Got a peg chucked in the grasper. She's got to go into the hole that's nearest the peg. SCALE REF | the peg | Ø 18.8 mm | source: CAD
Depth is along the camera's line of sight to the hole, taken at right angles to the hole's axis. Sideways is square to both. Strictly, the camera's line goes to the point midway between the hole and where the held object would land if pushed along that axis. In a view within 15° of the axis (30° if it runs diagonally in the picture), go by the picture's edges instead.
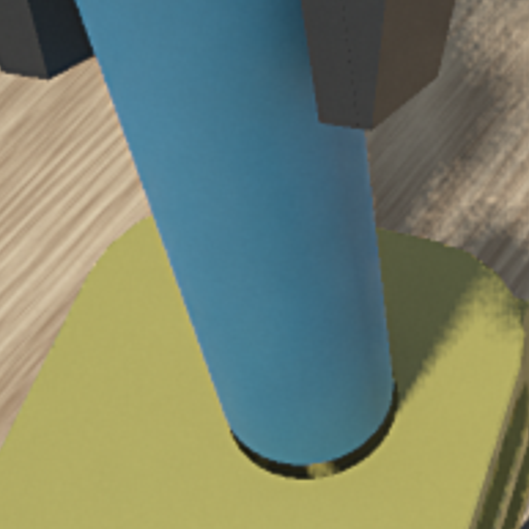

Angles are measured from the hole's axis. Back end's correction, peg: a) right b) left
b

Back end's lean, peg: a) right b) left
a

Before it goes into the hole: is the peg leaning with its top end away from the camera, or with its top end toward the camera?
toward

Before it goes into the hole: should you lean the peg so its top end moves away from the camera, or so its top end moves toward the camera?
away

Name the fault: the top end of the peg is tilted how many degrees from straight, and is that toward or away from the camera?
4 degrees toward the camera
